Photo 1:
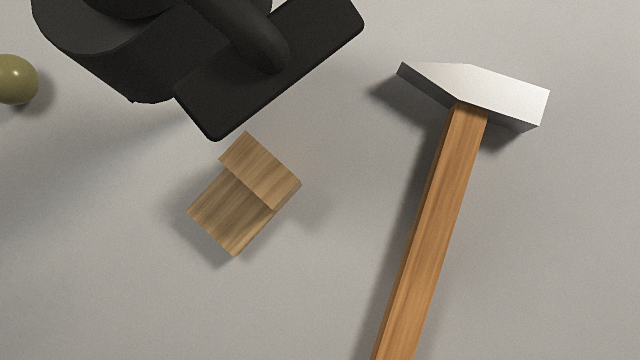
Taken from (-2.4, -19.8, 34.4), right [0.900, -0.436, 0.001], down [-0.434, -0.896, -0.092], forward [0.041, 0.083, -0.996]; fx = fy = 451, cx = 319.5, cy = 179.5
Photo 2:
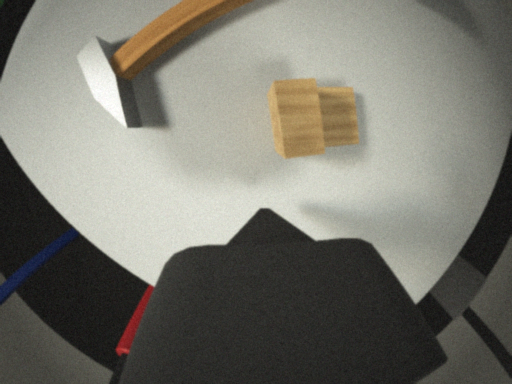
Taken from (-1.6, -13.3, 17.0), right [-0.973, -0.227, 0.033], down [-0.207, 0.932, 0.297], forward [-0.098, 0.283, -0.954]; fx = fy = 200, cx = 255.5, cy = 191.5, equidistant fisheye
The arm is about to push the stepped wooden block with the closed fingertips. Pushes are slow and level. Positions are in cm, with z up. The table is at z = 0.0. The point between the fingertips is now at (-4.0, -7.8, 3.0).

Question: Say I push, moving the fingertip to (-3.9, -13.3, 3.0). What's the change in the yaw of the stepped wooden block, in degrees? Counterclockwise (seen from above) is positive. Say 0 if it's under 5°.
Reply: -12

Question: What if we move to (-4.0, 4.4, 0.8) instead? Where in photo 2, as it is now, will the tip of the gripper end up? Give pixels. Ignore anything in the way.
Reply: (236, 298)

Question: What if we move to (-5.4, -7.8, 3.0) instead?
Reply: (281, 214)
